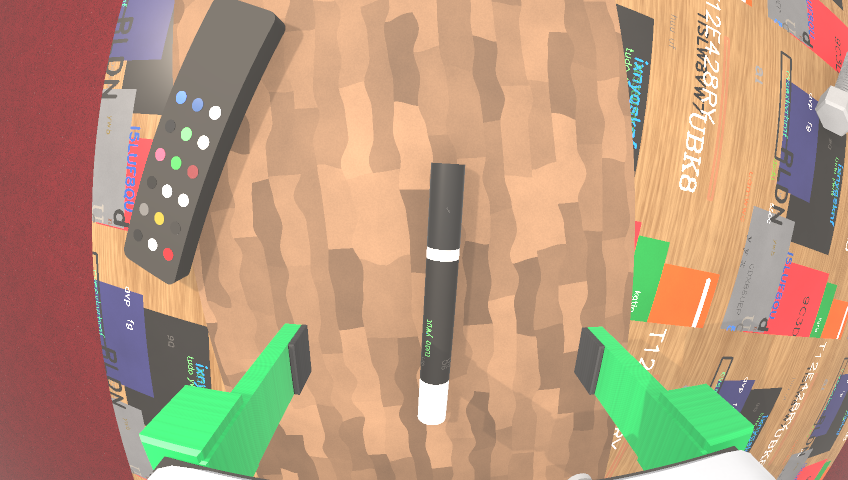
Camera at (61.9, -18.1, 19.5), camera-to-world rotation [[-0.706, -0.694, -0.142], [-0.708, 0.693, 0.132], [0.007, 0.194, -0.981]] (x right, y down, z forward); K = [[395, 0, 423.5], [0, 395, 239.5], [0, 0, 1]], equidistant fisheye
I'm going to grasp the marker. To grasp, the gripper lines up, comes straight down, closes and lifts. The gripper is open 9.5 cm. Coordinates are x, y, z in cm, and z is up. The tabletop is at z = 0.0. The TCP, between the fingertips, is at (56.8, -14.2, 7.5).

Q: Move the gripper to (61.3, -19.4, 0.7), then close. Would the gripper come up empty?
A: No.

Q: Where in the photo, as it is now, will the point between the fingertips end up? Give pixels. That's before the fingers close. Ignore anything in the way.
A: (449, 151)

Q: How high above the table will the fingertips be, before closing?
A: 0.7 cm
